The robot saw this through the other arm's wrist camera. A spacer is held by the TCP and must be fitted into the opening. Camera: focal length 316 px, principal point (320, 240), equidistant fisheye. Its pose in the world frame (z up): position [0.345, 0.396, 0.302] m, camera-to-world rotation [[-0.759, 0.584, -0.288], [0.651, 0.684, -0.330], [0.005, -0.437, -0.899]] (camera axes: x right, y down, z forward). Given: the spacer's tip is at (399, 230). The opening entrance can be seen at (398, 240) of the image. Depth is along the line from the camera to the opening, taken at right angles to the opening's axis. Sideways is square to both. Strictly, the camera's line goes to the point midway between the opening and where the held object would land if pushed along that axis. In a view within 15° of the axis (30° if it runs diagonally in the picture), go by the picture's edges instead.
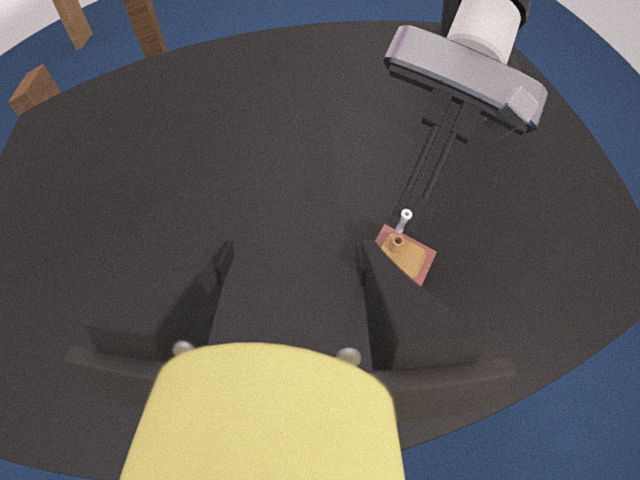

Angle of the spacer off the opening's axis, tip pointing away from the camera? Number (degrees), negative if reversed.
1
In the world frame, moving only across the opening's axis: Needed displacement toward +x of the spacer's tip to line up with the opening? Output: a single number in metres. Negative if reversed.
-0.001
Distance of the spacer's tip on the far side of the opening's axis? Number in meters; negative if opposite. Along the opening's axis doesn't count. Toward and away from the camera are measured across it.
0.000
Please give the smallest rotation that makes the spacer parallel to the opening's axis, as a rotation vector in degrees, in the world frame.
[0, 0, 0]
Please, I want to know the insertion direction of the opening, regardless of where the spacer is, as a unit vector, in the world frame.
[0.00, 0.00, -1.00]
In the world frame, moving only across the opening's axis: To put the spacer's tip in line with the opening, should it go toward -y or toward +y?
+y
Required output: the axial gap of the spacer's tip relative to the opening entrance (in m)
0.016
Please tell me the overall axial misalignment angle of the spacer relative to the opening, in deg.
1
